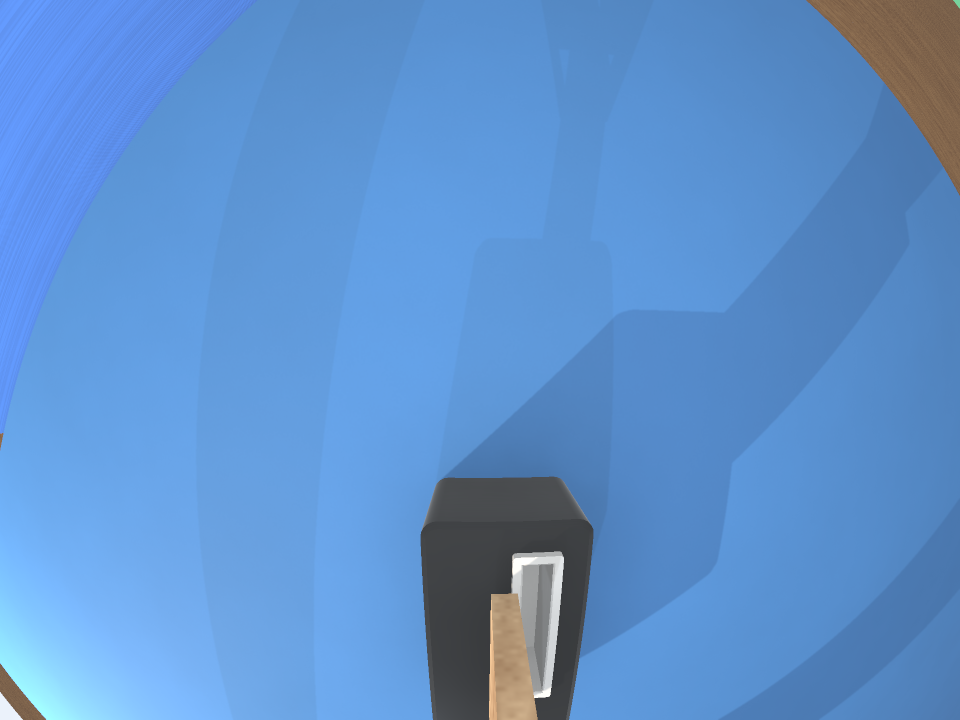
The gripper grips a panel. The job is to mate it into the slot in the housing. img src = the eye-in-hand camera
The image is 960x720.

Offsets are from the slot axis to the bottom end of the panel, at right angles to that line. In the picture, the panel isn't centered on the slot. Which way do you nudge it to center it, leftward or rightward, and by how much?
Rightward, 8.6 mm
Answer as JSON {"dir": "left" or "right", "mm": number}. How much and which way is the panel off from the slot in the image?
{"dir": "left", "mm": 8.6}
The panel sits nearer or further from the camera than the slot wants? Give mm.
Further, 5.4 mm.
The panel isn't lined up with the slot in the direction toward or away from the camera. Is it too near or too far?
Too far
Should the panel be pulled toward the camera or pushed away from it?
pulled
